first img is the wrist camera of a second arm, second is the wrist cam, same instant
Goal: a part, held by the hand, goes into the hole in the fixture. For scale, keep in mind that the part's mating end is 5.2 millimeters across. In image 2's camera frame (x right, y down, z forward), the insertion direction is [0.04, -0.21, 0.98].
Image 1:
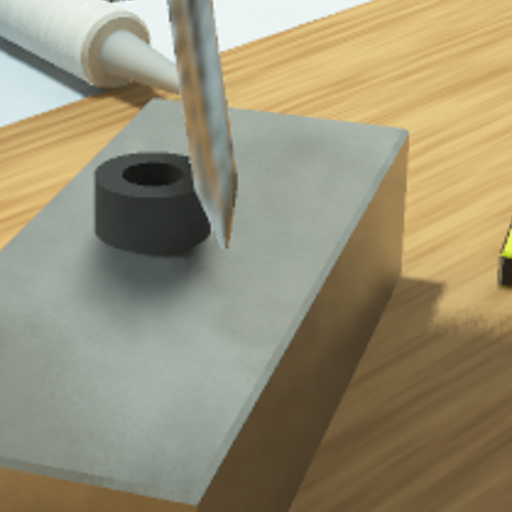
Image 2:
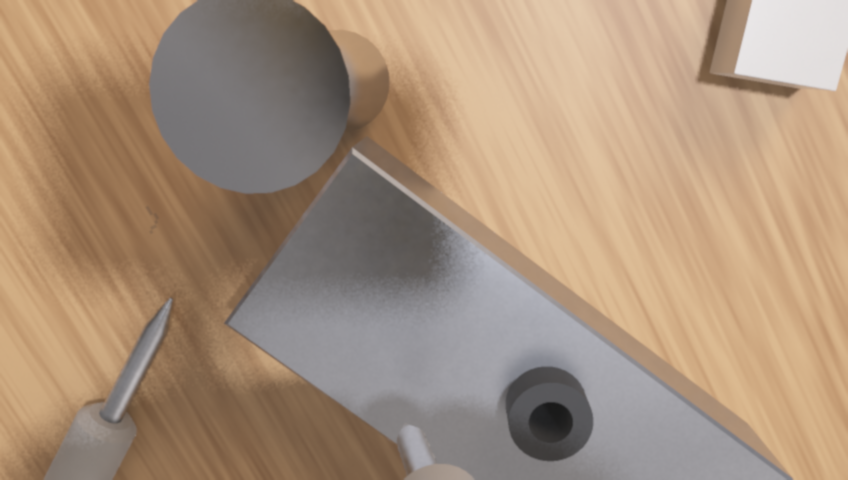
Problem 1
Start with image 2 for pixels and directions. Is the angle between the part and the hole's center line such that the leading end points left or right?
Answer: Left

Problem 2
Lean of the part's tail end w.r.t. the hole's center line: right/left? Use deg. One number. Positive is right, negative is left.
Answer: +11

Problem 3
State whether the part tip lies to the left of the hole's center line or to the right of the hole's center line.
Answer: Left

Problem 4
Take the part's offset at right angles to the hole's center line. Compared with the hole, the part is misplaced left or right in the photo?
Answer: Left

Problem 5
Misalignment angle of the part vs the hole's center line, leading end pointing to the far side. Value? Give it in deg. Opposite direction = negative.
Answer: +4

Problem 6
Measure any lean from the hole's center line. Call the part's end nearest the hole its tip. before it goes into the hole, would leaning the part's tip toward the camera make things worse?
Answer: no
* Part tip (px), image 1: [225, 248]
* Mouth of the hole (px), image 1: [152, 174]
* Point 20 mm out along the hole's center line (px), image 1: [152, 32]
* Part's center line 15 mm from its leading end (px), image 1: [207, 127]
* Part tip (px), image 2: [405, 425]
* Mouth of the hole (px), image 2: [550, 422]
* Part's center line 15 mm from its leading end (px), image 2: [417, 457]
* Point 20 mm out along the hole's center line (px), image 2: [565, 477]
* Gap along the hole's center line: 1 mm
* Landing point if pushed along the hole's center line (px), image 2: [405, 422]
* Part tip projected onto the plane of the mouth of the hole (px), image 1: [225, 257]
